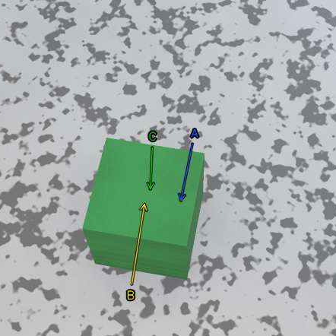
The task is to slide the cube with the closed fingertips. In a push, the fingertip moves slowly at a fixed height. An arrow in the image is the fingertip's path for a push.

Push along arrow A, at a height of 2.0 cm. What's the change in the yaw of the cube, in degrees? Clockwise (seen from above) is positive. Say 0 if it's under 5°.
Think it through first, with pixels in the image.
The push goes from (192, 143) to (180, 200).
In the image, it goes mostly down.
The center of mass is at (147, 210).
The push's line passes right of the center of mass.
Pushing down, right of the center of mass, turns it clockwise.
Answer: 30
